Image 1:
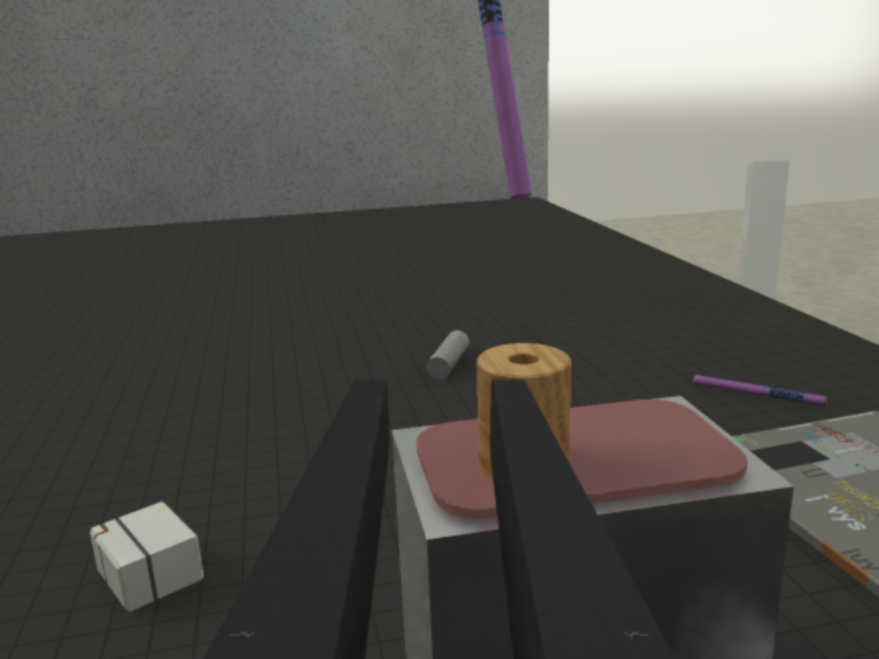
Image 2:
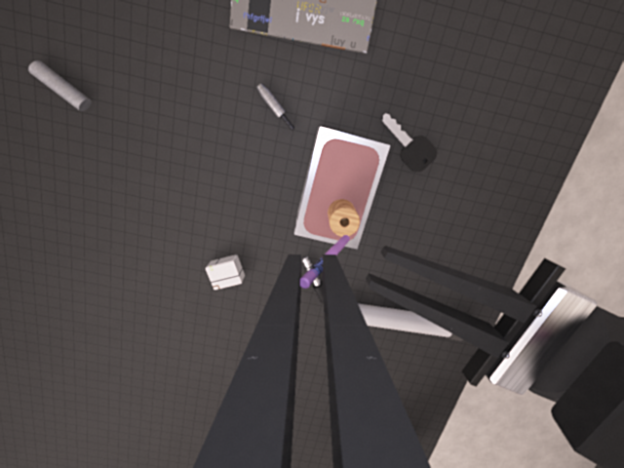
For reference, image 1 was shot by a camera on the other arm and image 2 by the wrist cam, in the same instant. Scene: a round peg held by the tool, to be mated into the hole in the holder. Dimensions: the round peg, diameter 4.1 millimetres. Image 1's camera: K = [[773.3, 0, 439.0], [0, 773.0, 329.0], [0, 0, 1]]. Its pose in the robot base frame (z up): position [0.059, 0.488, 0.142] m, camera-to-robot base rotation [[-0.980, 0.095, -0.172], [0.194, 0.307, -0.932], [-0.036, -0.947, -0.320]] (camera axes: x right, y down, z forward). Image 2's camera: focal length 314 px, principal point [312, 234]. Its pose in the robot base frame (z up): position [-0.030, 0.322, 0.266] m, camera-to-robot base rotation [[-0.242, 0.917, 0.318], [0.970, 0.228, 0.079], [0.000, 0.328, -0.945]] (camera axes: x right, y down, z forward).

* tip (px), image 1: [521, 198]
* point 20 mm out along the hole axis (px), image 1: [523, 257]
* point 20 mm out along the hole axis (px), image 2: [348, 233]
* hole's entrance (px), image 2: [344, 222]
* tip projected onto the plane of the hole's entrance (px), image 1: [521, 353]
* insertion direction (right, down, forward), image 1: [0.04, 0.95, 0.32]
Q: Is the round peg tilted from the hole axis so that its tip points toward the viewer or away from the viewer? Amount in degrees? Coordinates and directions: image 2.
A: 9.0° away
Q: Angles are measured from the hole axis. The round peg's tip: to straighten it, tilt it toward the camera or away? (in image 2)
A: Toward, by 9.0°.
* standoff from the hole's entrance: 30 mm
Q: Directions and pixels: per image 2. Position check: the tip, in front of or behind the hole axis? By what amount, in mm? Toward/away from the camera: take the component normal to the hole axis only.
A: 2 mm in front
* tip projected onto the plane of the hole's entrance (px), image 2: [340, 220]
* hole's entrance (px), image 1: [523, 358]
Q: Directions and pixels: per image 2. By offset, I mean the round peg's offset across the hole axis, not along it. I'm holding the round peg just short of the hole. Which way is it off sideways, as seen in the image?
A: Left.
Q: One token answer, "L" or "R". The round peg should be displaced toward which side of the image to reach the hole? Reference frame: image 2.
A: R
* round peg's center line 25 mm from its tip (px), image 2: [330, 254]
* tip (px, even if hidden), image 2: [346, 238]
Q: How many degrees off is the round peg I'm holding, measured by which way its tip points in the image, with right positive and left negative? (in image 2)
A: 19.6°
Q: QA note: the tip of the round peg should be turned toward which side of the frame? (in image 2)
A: Left
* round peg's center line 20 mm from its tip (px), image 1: [503, 92]
